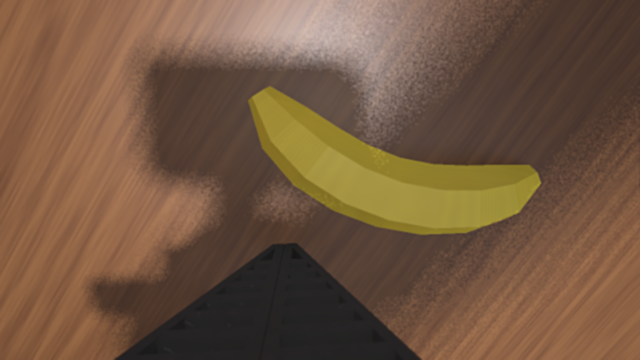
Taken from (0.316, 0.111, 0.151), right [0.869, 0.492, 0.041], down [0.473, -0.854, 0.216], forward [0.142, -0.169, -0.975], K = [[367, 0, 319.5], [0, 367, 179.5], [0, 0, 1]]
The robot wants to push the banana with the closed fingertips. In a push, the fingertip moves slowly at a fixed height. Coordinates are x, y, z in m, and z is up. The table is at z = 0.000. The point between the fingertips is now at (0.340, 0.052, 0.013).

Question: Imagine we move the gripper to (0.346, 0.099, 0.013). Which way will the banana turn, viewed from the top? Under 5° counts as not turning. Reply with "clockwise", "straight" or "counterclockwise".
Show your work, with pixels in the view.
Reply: The push goes from (285, 259) to (356, 164).
In the view, it goes mostly up.
The center of mass is at (391, 180).
The push's line passes left of the center of mass.
Pushing up, left of the center of mass, turns it clockwise.
Answer: clockwise
